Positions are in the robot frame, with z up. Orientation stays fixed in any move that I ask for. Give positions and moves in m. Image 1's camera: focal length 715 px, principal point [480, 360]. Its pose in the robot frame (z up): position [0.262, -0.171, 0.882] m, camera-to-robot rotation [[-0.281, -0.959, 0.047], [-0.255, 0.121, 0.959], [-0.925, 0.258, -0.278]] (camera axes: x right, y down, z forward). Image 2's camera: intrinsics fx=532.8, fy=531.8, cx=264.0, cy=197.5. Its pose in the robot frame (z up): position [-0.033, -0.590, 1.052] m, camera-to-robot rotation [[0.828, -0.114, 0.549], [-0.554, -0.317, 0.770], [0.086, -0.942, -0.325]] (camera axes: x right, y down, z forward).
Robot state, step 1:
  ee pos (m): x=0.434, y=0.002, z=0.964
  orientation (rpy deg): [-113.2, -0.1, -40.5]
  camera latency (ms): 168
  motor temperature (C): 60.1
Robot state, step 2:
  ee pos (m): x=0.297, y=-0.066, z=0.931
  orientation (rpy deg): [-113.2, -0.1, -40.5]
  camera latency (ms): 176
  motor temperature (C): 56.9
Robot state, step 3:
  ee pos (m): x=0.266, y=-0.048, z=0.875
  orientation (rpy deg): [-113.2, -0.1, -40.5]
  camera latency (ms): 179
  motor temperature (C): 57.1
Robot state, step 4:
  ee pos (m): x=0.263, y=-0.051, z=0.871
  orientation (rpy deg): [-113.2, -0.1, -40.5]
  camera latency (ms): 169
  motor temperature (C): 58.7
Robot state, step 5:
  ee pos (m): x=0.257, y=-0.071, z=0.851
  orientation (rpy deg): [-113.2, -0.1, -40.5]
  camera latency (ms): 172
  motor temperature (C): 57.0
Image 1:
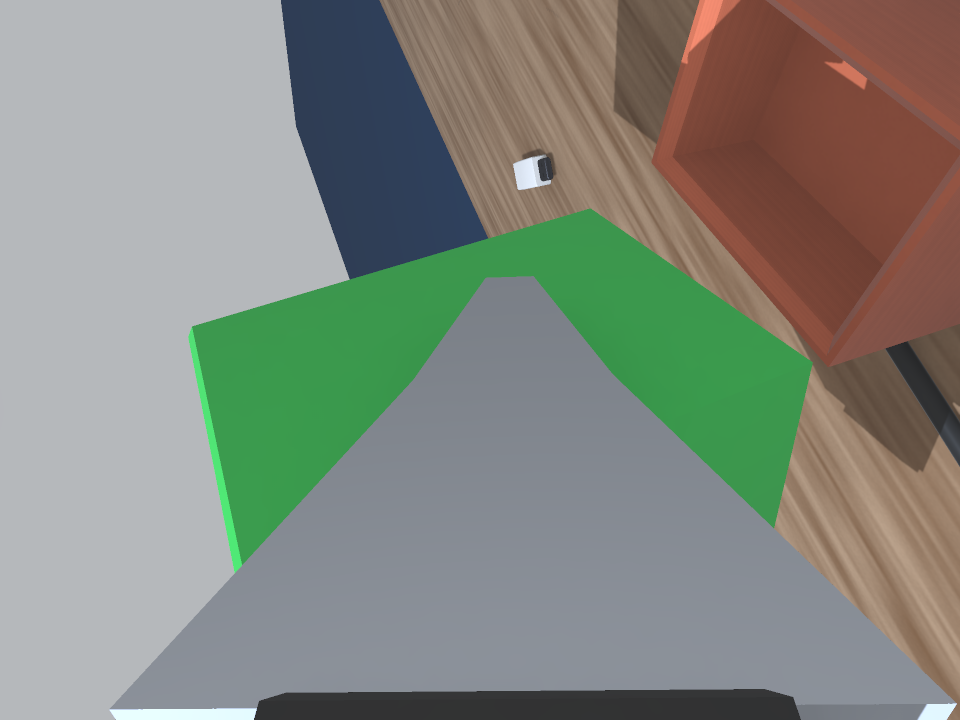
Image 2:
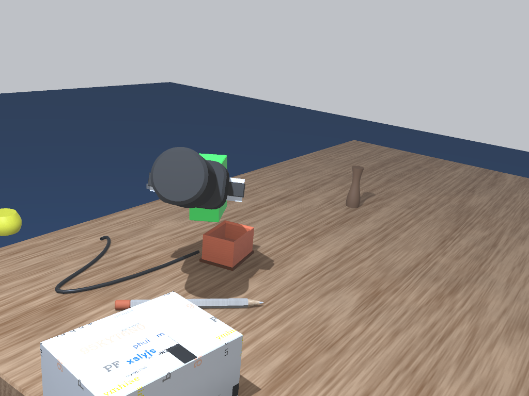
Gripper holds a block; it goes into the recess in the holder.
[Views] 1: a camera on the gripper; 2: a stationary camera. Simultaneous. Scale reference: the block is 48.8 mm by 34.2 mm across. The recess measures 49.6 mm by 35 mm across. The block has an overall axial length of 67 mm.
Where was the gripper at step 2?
x=0.297, y=-0.066, z=0.931
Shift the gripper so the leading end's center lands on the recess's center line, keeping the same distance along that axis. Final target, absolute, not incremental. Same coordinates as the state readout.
x=0.285, y=-0.075, z=0.851
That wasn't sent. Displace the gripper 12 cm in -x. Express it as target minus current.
x=-0.120, y=0.000, z=0.000
